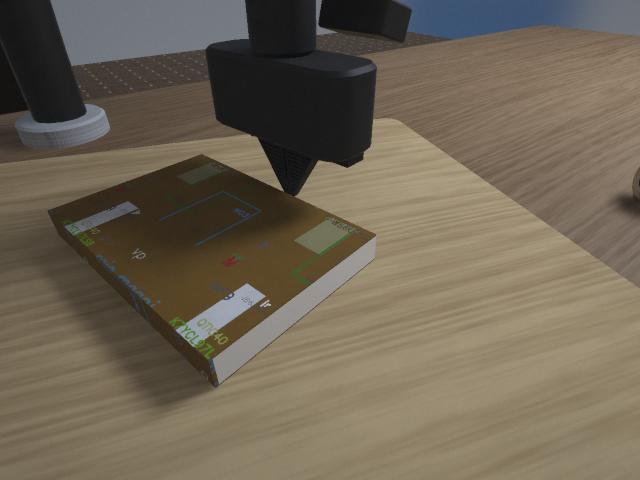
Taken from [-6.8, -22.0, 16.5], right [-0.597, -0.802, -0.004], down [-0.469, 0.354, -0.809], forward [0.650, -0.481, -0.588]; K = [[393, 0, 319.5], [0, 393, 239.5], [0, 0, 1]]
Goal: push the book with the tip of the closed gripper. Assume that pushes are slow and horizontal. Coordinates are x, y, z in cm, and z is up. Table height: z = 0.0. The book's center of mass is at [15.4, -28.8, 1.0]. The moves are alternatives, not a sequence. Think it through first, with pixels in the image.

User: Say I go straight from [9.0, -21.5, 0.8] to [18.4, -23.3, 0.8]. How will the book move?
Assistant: Center of mass: [206, 234]
Path: [120, 351] to [111, 246]
Looking along the push, its line passes 6.0 cm left of the center of mass.
Pushing on the left turns it clockwise.
Answer: It slides, and turns clockwise by about 10° (seen from above).

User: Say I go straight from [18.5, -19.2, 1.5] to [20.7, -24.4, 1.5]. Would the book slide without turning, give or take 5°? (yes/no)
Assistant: Center of mass: [206, 234]
Path: [36, 260] to [116, 216]
Looking along the push, its line passes 6.6 cm left of the center of mass.
Pushing on the left turns it clockwise.
Answer: no

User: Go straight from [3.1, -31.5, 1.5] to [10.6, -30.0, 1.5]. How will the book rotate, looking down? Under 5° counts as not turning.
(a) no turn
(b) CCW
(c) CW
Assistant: Center of mass: [206, 234]
Path: [355, 321] to [255, 258]
Looking along the push, its line passes 0.1 cm right of the center of mass.
That leaves almost no lever to turn it.
Answer: a

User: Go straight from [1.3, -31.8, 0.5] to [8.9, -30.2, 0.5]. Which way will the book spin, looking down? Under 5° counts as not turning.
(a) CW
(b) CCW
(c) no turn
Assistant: Center of mass: [206, 234]
Path: [382, 354] to [274, 283]
The line of the push goes through the center of mass.
That leaves almost no lever to turn it.
Answer: c
